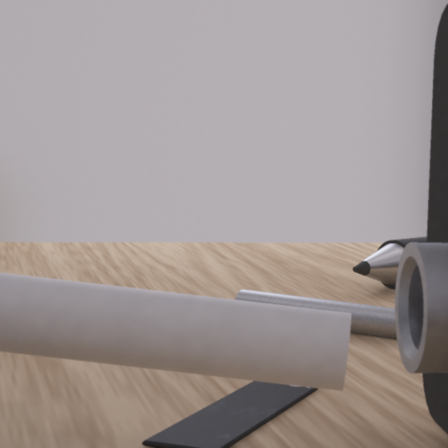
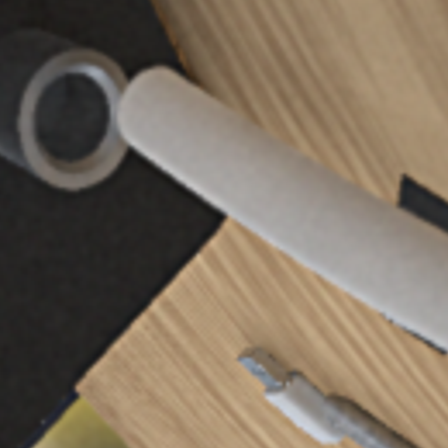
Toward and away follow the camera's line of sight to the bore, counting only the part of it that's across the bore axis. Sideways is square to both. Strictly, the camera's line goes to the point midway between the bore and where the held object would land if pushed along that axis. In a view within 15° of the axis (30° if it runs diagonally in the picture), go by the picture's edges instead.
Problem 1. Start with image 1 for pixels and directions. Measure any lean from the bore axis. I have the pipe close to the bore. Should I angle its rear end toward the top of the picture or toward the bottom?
Bottom
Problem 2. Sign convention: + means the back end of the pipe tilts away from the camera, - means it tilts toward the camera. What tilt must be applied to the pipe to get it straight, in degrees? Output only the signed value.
-10
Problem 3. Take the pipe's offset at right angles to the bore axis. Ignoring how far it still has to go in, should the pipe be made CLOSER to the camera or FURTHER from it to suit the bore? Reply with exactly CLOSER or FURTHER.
CLOSER
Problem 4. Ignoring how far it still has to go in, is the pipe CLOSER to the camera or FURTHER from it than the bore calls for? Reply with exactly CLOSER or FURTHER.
FURTHER
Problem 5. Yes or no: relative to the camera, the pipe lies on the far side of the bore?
Yes
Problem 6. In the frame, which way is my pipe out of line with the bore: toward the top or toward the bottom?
bottom
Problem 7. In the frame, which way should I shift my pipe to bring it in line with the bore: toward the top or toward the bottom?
top
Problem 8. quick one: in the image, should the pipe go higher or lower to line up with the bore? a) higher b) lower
a
